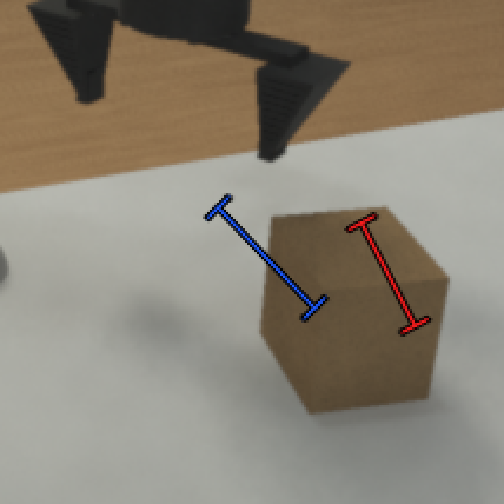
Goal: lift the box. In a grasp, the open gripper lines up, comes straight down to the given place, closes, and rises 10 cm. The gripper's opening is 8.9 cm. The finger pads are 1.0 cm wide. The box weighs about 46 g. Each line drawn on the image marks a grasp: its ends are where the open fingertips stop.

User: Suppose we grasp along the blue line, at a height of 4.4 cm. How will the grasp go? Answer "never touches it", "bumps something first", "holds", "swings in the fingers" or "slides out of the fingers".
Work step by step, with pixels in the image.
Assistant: Open fingertips: [218, 207] and [314, 308]
Way in: a finger hits the box at [340, 285].
Answer: bumps something first
